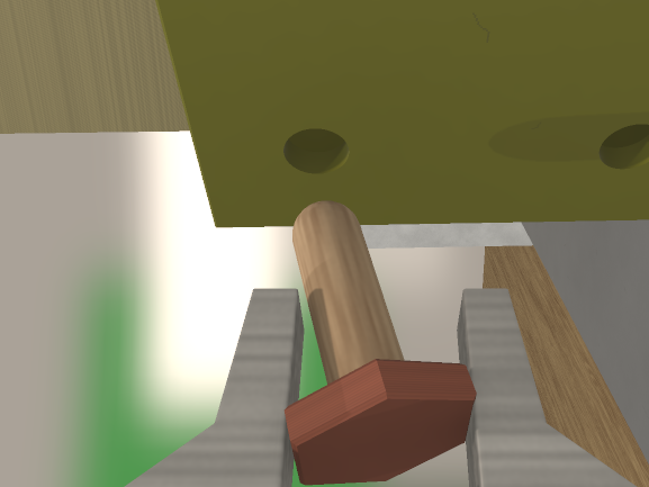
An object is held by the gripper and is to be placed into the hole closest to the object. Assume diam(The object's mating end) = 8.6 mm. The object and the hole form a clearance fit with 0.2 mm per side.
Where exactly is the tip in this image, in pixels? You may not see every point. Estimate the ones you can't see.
(319, 210)
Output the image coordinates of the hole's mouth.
(316, 152)
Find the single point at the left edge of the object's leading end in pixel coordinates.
(304, 212)
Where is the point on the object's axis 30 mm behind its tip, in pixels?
(381, 426)
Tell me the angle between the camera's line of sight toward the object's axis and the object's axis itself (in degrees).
50 degrees
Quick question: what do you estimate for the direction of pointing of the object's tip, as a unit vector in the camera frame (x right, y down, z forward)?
[-0.26, -0.73, 0.63]
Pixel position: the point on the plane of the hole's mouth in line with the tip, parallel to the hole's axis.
(321, 149)
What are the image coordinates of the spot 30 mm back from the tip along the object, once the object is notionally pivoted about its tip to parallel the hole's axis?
(314, 439)
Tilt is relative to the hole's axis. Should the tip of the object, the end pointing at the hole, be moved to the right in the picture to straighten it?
Yes
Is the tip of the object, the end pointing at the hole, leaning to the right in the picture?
No
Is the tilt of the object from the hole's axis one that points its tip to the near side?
No
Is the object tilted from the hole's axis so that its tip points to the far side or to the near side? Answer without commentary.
Far side
